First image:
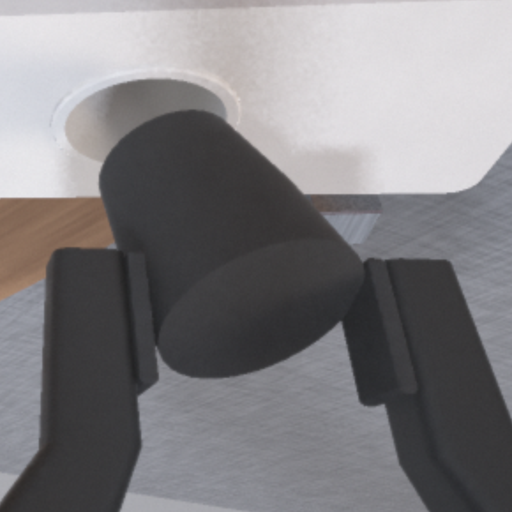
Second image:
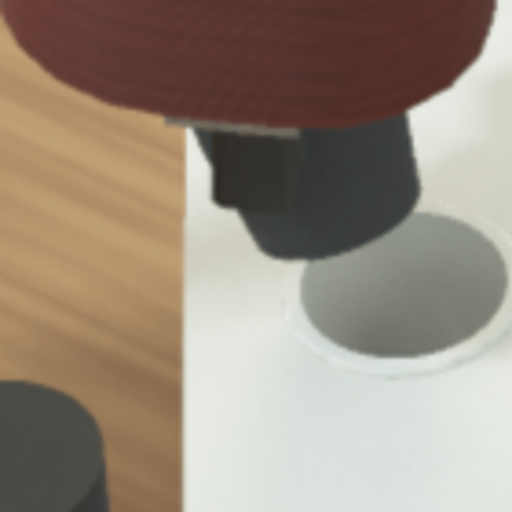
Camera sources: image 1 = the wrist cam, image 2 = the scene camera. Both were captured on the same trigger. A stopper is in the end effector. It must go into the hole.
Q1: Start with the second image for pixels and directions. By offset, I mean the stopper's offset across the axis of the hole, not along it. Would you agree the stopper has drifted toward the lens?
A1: No

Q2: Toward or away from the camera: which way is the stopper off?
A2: Away from the camera

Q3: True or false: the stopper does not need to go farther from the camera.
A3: True

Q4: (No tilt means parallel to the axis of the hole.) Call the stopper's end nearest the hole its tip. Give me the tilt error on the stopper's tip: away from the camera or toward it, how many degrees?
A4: Toward the camera, 16°

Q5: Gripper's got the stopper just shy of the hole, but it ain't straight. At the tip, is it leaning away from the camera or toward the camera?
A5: Toward

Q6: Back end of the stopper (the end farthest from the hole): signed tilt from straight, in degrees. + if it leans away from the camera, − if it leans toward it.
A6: 16°

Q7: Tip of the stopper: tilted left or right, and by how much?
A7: Right by 12°

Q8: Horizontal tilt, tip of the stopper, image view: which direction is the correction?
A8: Left

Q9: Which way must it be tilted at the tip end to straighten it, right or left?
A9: left

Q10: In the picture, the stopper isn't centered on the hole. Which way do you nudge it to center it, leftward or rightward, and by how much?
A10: Rightward, 7.0 mm

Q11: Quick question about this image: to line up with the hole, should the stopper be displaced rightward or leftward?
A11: It should be displaced rightward.

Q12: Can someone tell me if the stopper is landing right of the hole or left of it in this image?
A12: It's landing left of it.
